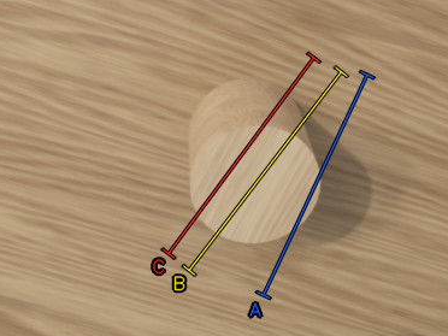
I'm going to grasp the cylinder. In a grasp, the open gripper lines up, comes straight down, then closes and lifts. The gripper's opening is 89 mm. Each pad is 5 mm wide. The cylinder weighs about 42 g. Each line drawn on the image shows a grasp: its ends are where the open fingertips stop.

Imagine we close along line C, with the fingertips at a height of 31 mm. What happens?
It's held firmly, and lifts cleanly.
